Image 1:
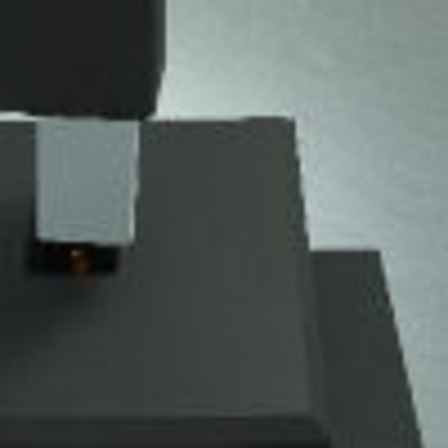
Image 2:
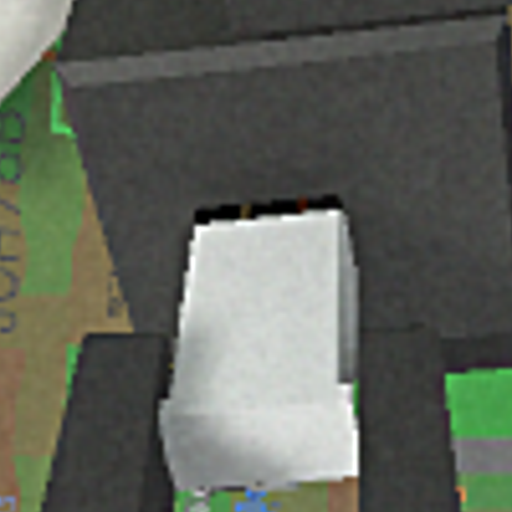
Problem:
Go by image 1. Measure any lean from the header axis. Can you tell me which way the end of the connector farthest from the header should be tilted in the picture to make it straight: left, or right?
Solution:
Left
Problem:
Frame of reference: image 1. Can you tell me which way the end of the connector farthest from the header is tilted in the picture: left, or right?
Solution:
Right
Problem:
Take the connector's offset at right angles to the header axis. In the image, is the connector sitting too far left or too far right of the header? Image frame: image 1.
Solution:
Right
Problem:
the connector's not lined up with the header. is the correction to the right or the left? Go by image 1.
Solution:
to the left
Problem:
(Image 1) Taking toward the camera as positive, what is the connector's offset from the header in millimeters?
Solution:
0.9 mm
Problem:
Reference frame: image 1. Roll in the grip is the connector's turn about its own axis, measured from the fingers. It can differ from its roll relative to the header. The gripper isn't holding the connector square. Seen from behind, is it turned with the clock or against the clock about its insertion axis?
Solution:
It's turned against the clock.
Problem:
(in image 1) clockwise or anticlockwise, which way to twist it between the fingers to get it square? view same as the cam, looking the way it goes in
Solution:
clockwise
